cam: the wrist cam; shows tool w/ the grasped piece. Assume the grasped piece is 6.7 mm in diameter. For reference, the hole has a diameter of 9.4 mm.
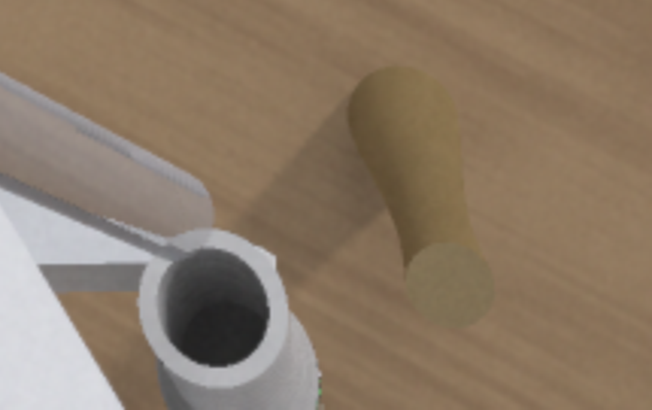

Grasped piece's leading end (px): (173, 214)
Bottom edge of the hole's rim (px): (219, 367)
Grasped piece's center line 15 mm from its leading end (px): (95, 177)
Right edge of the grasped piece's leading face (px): (213, 210)

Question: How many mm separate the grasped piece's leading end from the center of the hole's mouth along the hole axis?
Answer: Can't tell exactly when looking along the axis: about 3 to 21 mm. A look from the side would settle it.
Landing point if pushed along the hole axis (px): (187, 252)
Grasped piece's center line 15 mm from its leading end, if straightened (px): (156, 173)

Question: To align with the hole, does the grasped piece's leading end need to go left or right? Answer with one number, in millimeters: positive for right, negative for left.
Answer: 1.5

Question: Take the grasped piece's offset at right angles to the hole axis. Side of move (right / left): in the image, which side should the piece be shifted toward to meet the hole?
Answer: Right

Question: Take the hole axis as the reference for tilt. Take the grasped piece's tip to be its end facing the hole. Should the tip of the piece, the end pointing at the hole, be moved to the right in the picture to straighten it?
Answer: No

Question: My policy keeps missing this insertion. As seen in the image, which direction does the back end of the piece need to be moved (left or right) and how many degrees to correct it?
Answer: Right, 17 degrees

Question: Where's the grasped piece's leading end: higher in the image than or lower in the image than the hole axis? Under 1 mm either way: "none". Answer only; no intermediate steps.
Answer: Higher

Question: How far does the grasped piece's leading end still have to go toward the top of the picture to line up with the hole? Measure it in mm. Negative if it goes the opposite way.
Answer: -4.3
